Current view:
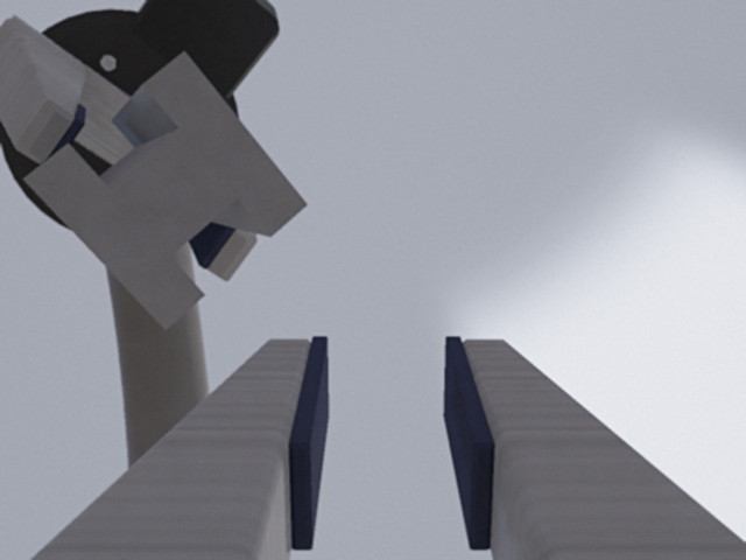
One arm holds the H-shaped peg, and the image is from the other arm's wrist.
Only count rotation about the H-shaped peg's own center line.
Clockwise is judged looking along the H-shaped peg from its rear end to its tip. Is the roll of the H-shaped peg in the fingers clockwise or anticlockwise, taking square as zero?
Anticlockwise

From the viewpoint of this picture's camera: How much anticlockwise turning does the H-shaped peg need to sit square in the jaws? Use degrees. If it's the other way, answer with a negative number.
16

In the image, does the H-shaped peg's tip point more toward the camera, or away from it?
Toward

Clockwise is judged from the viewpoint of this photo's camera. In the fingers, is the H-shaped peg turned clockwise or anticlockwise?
Clockwise
